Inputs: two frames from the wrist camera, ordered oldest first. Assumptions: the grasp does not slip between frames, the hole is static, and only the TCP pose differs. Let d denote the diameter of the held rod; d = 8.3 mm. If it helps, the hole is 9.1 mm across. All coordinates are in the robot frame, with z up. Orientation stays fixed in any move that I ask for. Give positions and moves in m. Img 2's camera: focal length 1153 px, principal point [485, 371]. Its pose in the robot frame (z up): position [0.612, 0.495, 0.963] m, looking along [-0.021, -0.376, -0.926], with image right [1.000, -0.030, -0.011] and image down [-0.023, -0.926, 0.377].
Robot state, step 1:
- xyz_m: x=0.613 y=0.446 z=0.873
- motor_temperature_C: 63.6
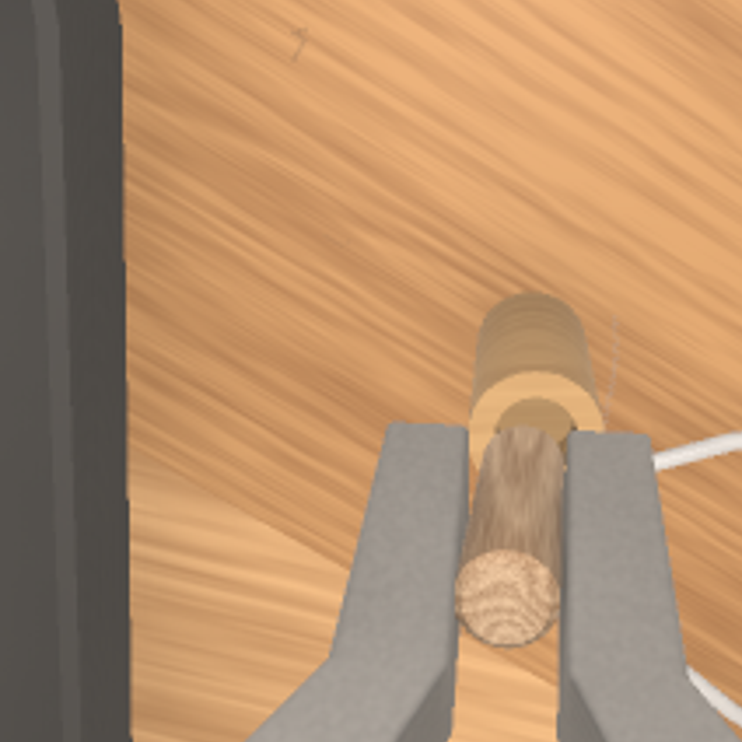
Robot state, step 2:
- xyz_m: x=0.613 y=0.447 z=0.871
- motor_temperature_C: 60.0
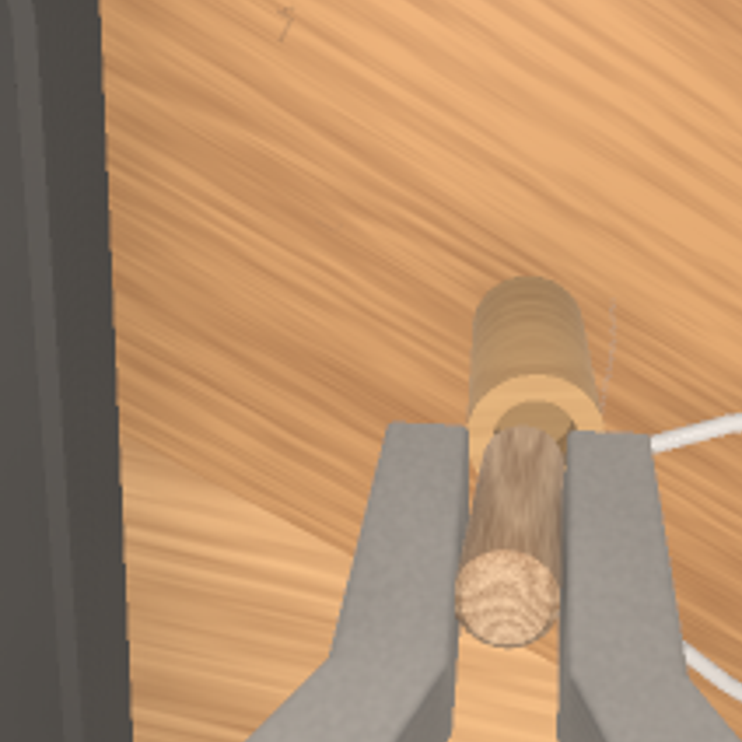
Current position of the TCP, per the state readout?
x=0.613 y=0.447 z=0.871

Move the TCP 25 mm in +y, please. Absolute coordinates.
x=0.613 y=0.472 z=0.871

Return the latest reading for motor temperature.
60.0 C
